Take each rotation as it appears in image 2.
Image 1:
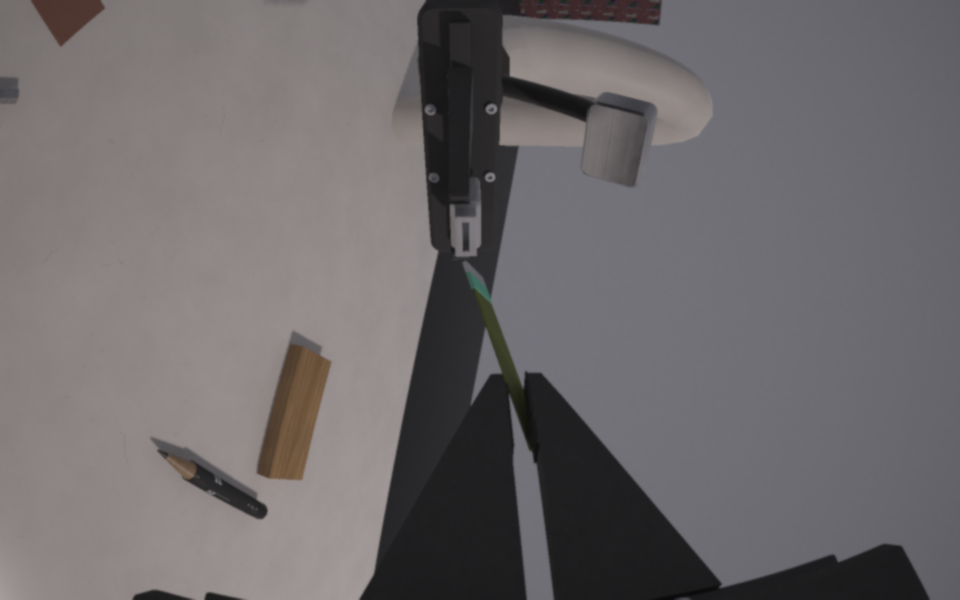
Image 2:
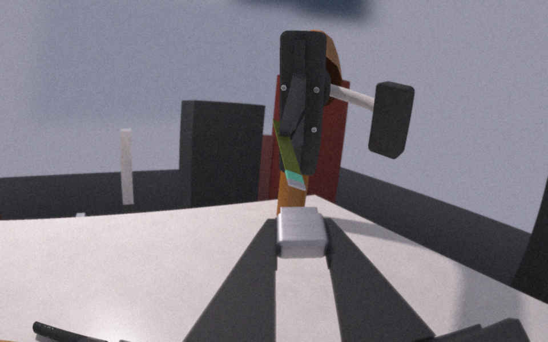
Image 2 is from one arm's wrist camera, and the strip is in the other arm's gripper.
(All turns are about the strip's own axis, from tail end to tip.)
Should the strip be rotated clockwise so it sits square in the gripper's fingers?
No
